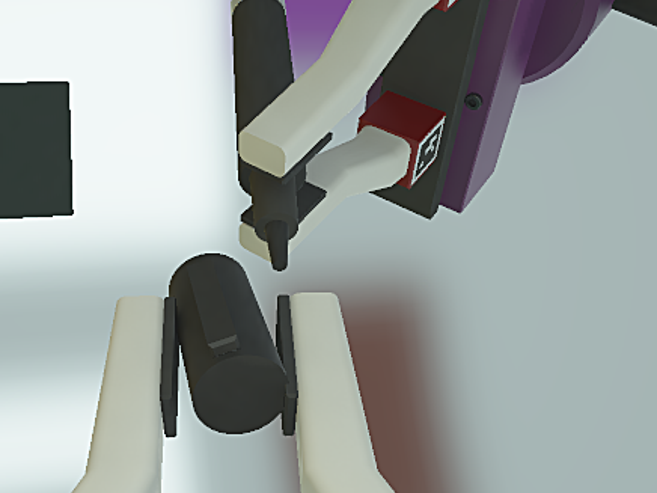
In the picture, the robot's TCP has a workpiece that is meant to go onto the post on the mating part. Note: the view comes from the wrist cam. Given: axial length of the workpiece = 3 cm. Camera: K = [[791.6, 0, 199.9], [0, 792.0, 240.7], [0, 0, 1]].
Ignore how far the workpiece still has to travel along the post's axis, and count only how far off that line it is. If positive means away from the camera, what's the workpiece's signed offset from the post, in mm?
-10.9 mm
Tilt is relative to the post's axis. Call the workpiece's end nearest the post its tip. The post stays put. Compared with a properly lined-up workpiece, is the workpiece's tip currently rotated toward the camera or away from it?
The tip is rotated 17.5° away from the camera.
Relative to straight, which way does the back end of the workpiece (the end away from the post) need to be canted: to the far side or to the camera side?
Far side
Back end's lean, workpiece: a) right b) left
a
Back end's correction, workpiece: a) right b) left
b
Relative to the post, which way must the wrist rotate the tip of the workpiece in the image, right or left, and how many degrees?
Right, 10.1 degrees
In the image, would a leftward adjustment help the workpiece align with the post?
No
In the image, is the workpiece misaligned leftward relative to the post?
Yes
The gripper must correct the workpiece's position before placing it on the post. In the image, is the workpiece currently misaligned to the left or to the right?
To the left
